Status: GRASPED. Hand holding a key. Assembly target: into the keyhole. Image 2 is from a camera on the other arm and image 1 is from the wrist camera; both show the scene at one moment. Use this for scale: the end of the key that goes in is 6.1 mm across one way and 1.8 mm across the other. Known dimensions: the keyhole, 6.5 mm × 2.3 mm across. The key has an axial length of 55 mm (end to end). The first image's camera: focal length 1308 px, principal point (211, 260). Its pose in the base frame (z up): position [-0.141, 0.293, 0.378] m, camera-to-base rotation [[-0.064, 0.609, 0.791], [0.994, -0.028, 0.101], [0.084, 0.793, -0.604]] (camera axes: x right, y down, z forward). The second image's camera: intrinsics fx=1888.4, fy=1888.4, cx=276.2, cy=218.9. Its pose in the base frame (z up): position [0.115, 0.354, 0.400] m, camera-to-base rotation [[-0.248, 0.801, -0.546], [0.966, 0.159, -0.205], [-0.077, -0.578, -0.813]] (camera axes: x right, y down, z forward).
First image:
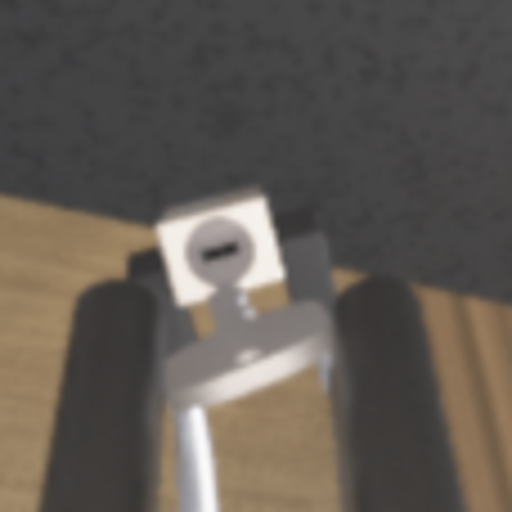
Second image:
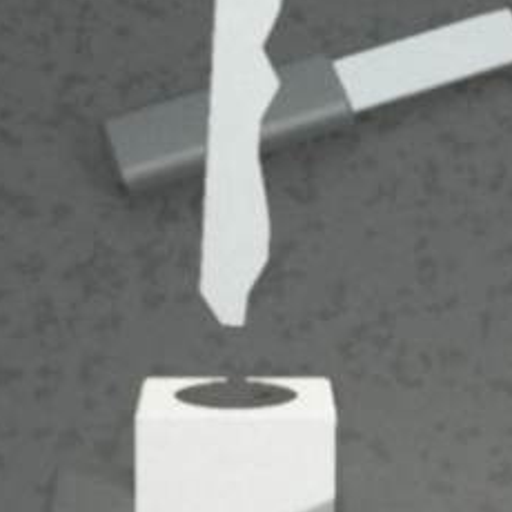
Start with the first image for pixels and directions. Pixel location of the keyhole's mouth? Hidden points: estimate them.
(220, 252)

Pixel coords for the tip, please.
(225, 289)

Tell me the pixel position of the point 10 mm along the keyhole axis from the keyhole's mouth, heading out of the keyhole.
(219, 259)

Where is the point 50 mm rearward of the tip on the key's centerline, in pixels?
(251, 366)

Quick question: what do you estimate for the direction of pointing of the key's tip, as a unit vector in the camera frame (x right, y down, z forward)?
[-0.05, -0.17, 0.98]

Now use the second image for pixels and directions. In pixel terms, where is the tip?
(231, 321)

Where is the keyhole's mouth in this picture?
(235, 395)

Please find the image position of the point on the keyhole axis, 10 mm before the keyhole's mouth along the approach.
(235, 291)

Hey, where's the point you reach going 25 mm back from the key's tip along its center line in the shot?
(247, 51)

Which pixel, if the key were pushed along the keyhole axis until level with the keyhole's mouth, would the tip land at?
(231, 408)

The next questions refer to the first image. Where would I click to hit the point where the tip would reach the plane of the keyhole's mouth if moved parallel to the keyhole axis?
(226, 282)

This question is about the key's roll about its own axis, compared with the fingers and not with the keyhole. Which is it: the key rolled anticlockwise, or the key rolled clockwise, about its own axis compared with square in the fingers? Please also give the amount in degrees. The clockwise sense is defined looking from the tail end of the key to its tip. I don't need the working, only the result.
Anticlockwise, 21 deg

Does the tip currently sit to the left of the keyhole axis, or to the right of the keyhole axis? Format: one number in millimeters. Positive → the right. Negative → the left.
+1

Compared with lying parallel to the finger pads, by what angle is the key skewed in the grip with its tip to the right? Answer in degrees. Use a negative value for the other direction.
-4

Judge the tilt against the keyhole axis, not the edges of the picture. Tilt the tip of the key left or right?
Right

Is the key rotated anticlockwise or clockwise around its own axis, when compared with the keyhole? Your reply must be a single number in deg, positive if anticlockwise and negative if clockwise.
+7

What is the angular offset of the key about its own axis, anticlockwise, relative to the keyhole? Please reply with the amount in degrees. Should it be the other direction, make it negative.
+7

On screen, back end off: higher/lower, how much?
Lower, 3°

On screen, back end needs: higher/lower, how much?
Higher, 3°

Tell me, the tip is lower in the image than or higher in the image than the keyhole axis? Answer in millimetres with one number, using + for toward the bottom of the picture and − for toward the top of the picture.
+5
